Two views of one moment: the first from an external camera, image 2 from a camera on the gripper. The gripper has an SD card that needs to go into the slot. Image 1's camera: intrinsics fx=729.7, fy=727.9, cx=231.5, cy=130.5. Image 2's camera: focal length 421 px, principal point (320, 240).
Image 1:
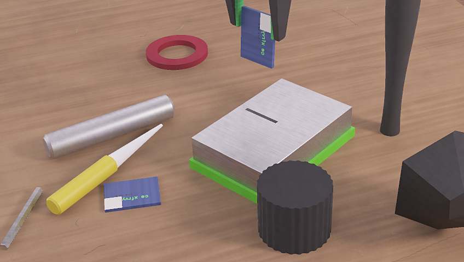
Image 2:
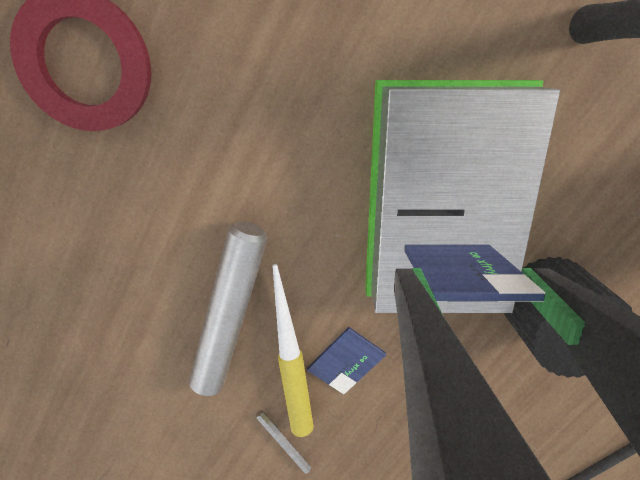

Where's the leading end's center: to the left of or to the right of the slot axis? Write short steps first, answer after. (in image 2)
Leading end at (446, 247), slot at (430, 212)
Gap along the axis ≈ 35.1 mm
Pushed straight in, it lands at (419, 207)
Its miss has a component of 11.6 px left
Scale that way ≈ 2.75 px/mm
Offset = 11.6 / 2.75 = 4.2 mm
Answer: left

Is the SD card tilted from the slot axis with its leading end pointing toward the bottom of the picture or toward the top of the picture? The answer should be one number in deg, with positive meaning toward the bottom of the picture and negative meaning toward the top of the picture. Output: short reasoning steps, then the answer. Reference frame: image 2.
Leading end at (446, 247)
30 mm back along its center line: (485, 293)
If it were straight, that would be at (484, 304)
The difference has a component of 10.7 px toward the top of the picture
At about 4.0 px/mm, that's 10.7 / 4.0 = 2.7 mm
Its back end leans asin(2.7 / 30) = 5° that way, so its leading end points toward the bottom of the picture
Answer: 5

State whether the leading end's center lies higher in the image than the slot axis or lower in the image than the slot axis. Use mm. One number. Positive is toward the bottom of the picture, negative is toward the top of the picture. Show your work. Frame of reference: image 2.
Leading end at (446, 247), slot at (430, 212)
Gap along the axis ≈ 35.1 mm
Pushed straight in, it lands at (419, 207)
Its miss has a component of 5.4 px toward the top of the picture
Scale that way ≈ 2.62 px/mm
Offset = 5.4 / 2.62 = 2.1 mm
Answer: -2.1
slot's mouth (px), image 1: (261, 115)
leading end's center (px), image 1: (256, 62)
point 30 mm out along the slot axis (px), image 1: (260, 73)
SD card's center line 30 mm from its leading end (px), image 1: (258, 14)
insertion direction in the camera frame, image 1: [0.04, 0.82, 0.58]
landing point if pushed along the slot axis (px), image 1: (258, 111)

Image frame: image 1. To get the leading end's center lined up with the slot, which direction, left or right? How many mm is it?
right, 1.9 mm

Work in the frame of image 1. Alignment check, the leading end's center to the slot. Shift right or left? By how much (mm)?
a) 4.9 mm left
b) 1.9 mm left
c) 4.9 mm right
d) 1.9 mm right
d
